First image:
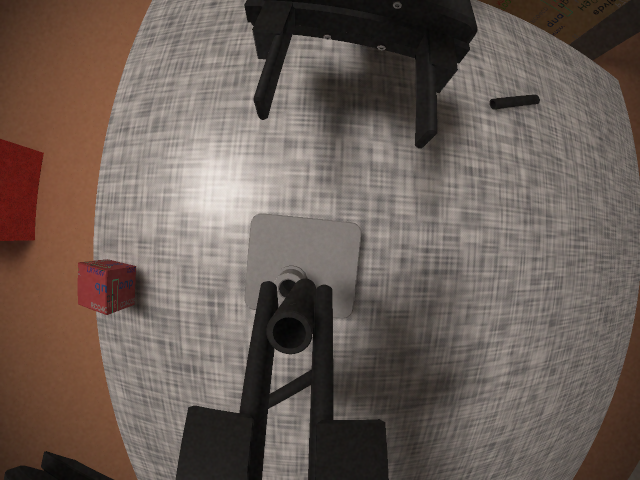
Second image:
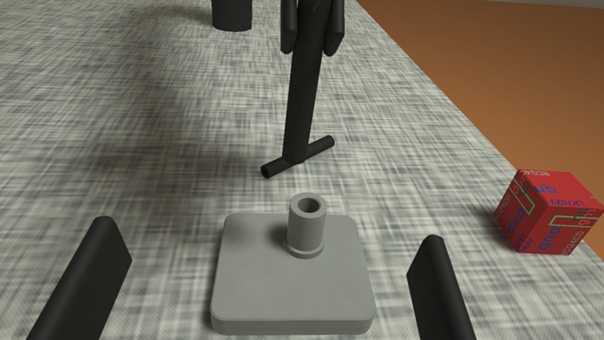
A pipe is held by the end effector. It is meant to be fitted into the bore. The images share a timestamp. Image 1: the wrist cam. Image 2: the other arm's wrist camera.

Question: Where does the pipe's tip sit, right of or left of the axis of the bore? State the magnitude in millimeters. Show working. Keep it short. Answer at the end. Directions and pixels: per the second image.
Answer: Tip at [294, 156], bore at [308, 204]
Gap along the axis ≈ 36.9 mm
Pushed straight in, it lands at [289, 213]
Its miss has a component of 18.2 px left
Scale that way ≈ 1.84 px/mm
Offset = 18.2 / 1.84 = 9.9 mm
Answer: left, 9.9 mm
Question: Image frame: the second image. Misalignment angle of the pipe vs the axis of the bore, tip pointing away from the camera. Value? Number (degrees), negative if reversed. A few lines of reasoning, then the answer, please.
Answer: If it were straight, the pipe would be seen about 55° from end-on
It's seen about 53° from end-on
Its rear end leans 55 - 53 = 2° toward the camera, so its tip points away from the camera
Answer: 2
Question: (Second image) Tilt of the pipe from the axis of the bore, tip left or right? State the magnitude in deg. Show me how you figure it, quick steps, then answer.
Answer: Tip at [294, 156]
50 mm back along its center line: [307, 53]
If it were straight, that would be at [302, 51]
The difference has a component of 5.0 px right
At about 2.58 px/mm, that's 5.0 / 2.58 = 1.9 mm
Its rear end leans asin(1.9 / 50) = 2° that way, so its tip points left
Answer: left, 2 degrees
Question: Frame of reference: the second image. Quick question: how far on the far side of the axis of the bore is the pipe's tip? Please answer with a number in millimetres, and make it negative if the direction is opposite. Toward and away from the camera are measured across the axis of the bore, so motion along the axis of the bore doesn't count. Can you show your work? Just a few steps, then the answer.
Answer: Tip at [294, 156], bore at [308, 204]
Gap along the axis ≈ 36.9 mm
Pushed straight in, it lands at [289, 213]
Its miss has a component of 11.3 px toward the camera
Scale that way ≈ 1.26 px/mm
Offset = 11.3 / 1.26 = 9.0 mm
Answer: -9.0
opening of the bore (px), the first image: [288, 289]
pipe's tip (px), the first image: [305, 289]
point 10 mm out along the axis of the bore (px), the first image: [287, 292]
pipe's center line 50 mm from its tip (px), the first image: [297, 309]
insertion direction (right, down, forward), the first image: [-0.03, -0.01, 1.00]
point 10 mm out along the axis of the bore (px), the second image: [310, 190]
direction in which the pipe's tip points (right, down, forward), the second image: [-0.12, 0.77, 0.62]
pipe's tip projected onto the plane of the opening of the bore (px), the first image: [306, 279]
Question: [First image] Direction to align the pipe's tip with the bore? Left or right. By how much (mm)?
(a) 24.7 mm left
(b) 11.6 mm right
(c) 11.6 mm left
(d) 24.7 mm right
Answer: c
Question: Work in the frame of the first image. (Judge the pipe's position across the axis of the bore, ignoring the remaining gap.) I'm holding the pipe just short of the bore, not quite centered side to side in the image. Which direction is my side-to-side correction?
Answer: Leftward.
